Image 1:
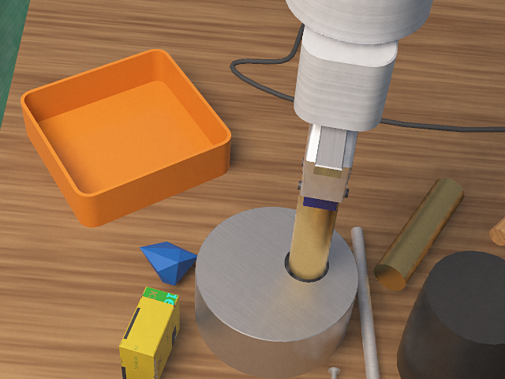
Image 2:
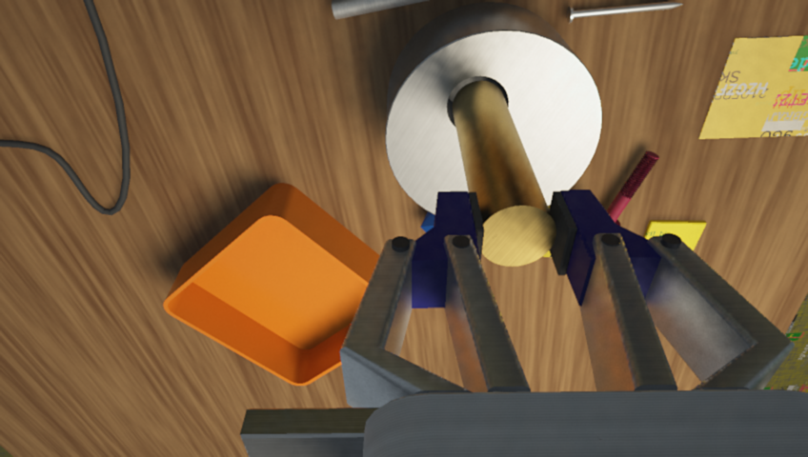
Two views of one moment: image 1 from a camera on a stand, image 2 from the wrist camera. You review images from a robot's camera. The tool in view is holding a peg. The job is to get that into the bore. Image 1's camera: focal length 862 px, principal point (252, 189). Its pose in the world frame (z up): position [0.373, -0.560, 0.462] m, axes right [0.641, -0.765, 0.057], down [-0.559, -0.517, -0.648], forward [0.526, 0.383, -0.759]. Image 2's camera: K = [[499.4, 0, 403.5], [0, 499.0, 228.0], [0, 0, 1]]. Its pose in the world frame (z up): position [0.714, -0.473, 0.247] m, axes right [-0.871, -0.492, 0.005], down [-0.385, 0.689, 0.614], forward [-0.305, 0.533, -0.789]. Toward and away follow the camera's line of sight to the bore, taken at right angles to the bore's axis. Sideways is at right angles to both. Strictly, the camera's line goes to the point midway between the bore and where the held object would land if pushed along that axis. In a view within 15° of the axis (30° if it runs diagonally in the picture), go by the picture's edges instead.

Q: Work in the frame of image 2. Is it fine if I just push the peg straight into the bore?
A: Yes. It's lined up and straight, so slide it straight in.
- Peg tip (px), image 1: (307, 264)
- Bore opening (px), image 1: (306, 263)
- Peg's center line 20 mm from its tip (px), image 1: (310, 243)
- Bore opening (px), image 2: (477, 106)
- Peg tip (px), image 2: (478, 105)
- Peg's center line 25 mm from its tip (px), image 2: (486, 132)
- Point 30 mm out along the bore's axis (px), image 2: (487, 138)
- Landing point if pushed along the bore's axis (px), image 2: (478, 105)
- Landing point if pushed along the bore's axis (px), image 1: (307, 264)
